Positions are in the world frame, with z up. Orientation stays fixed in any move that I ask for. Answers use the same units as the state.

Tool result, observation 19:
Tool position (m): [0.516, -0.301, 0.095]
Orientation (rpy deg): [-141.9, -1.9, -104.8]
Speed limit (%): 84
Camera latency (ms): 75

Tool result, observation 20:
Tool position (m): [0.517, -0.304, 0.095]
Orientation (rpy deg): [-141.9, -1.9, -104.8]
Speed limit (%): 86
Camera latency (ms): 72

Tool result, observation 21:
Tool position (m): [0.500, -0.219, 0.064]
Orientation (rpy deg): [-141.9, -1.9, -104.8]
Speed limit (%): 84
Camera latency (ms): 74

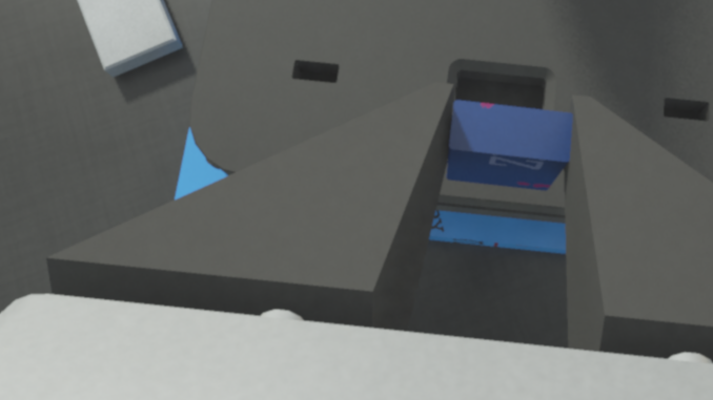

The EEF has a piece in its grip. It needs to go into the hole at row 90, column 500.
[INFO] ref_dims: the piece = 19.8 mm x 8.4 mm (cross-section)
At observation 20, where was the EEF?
[0.517, -0.304, 0.095]
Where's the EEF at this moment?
[0.500, -0.219, 0.064]
